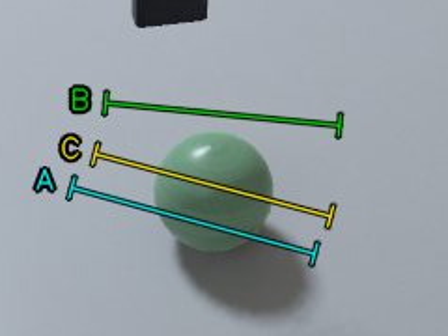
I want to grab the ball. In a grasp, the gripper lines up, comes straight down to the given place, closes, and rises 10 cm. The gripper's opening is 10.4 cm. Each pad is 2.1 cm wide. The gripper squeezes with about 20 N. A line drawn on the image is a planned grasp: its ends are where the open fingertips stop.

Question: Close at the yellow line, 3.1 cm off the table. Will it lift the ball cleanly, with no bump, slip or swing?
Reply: Yes
